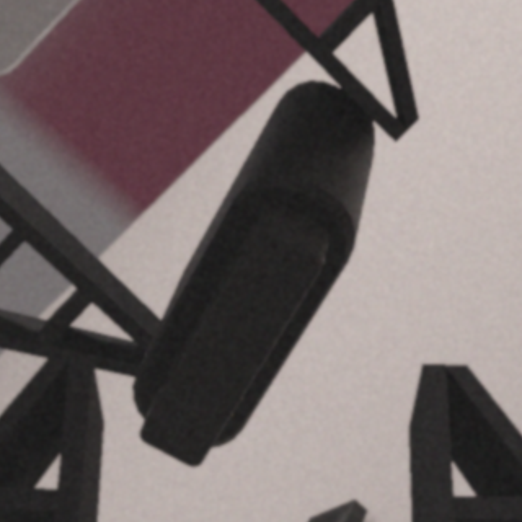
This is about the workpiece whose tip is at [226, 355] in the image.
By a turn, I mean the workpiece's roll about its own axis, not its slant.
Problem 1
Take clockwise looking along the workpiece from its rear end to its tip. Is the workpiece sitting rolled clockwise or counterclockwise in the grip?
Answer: Clockwise
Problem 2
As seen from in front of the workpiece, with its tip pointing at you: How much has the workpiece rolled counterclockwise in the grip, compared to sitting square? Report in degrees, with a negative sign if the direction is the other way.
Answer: 16
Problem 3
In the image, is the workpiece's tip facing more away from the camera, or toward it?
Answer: Toward
